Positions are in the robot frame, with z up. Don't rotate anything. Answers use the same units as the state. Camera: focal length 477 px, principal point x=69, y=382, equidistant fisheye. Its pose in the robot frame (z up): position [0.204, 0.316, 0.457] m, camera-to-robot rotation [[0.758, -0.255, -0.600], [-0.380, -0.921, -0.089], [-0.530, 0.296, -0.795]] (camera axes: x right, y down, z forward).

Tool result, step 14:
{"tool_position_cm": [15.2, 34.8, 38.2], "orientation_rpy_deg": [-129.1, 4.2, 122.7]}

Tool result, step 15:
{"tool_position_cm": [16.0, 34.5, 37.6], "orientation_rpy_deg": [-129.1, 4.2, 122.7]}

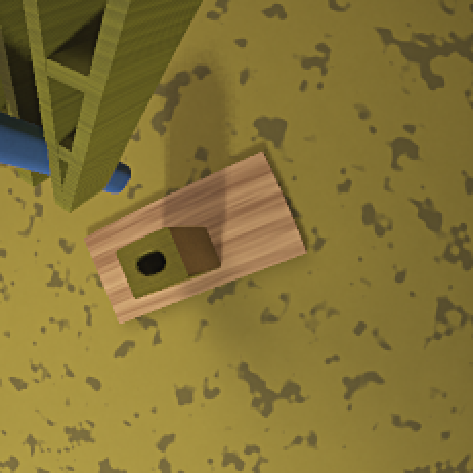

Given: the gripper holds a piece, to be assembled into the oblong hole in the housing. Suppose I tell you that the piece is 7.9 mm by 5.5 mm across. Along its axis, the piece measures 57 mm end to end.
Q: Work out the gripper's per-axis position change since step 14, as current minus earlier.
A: [0.8, -0.3, -0.6]
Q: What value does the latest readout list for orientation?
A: [-129.1, 4.2, 122.7]
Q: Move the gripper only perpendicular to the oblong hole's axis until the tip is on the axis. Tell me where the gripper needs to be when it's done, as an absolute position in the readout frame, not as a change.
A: [15.5, 32.4, 37.6]
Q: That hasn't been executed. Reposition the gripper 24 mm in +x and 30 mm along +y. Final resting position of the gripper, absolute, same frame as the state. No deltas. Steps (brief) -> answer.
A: Now at [16.0, 34.5, 37.6]
Move by [2.4, 3.0, 0.0]
x: 16.0 + 2.4 = 18.4
y: 34.5 + 3.0 = 37.5
z: 37.6 + 0.0 = 37.6
So: [18.4, 37.5, 37.6]
